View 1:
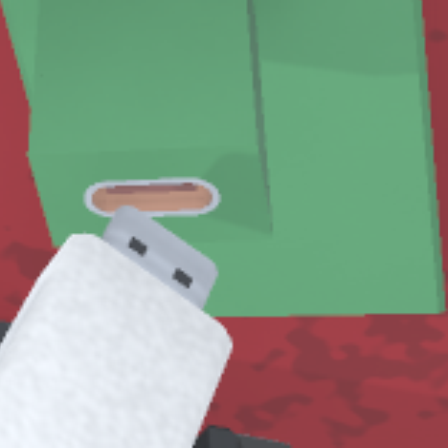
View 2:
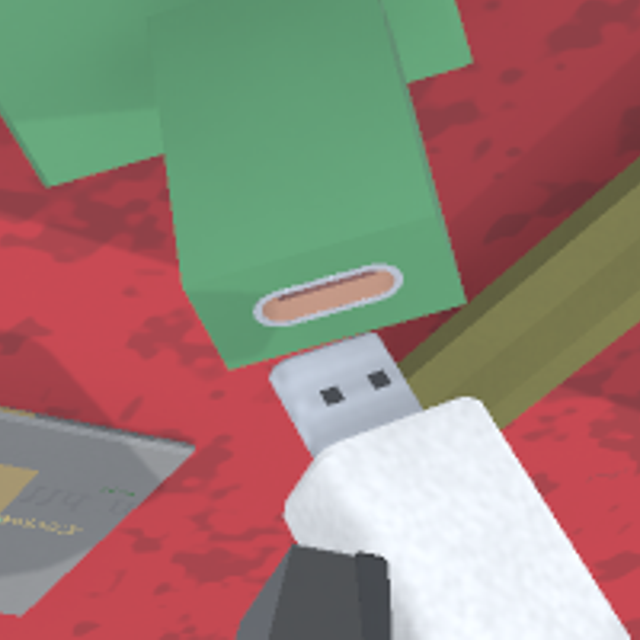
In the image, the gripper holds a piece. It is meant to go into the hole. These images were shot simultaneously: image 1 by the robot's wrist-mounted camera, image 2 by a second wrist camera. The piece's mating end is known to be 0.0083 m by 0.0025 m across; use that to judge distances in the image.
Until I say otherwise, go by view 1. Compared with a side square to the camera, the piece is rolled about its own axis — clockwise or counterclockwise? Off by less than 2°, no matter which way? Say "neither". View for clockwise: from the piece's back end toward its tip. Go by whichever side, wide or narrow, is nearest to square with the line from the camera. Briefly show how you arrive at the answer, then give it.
Across its tip, its midline runs from x=118, y=207 to x=215, y=275
Square to the camera, that would run from x=115, y=212 to x=219, y=270
So it's rolled about 9° clockwise
Answer: clockwise
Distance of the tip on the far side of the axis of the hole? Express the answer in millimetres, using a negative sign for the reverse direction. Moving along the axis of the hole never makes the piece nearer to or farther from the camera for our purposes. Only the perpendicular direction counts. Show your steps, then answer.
View 1: tip at x=166, y=241, hole at x=151, y=197
View 2: tip at x=322, y=353, hole at x=328, y=295
Let g be the gap along the axis, d the offset away from view 1's camera, and s the offset to the right in view 1
s ≈ 1.1 mm
In view 1 it looks 3.0 mm out along the axis: 0.78 g + 0.63 d = 3.0
In view 2 it looks 3.4 mm out along the axis: 0.84 g - 0.54 d - 0.01 s = 3.4
Solving: g = 4.0 mm, d = -0.1 mm
Answer: -0.1
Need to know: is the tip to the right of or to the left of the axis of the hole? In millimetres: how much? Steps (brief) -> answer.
Tip at x=166, y=241, hole at x=151, y=197
Gap along the axis ≈ 4.0 mm
Pushed straight in, it lands at x=166, y=197
Its miss has a component of 15.0 px right
Scale that way ≈ 13.73 px/mm
Offset = 15.0 / 13.73 = 1.1 mm
Answer: right, 1.1 mm
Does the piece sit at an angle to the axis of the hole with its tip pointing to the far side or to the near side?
far side
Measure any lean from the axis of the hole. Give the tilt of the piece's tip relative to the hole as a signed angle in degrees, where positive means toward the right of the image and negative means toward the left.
+19°
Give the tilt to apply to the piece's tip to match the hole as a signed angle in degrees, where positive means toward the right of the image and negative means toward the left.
-19°
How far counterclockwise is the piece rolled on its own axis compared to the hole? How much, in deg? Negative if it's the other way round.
-34
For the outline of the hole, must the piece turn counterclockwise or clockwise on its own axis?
counterclockwise
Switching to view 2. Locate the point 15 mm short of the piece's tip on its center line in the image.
x=448, y=570
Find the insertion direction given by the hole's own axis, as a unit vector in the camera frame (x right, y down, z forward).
[-0.15, -0.67, 0.73]
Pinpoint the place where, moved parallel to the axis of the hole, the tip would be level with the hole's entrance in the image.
x=311, y=300
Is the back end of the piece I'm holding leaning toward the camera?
No.
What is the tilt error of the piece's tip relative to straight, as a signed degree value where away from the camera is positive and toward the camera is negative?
-10°
